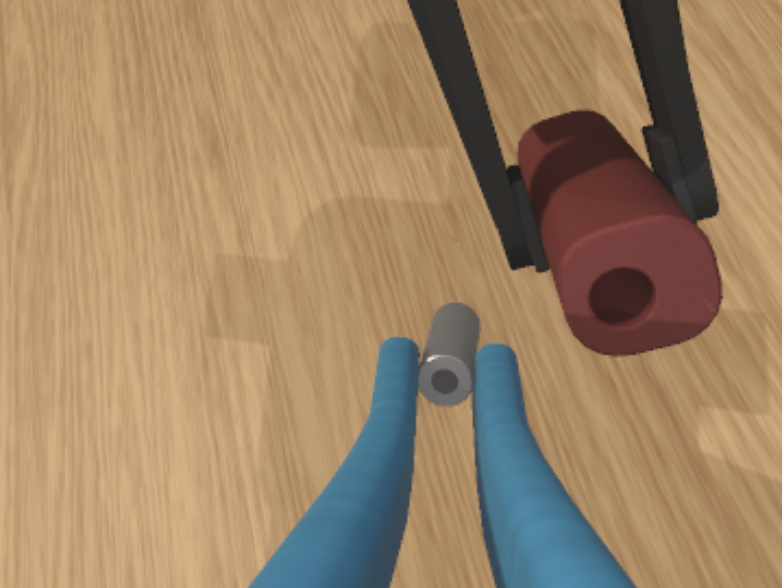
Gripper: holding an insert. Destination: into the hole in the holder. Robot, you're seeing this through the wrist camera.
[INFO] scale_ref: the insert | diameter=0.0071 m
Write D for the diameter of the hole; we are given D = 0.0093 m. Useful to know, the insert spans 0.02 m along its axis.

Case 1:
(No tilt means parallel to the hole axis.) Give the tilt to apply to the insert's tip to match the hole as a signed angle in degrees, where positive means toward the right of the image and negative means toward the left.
-4°
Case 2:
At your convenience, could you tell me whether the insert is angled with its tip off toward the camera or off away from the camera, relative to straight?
Away
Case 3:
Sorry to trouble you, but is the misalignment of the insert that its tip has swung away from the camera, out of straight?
Yes
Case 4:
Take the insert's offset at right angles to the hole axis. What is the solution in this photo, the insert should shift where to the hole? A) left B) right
B
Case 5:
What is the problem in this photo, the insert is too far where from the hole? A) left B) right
A
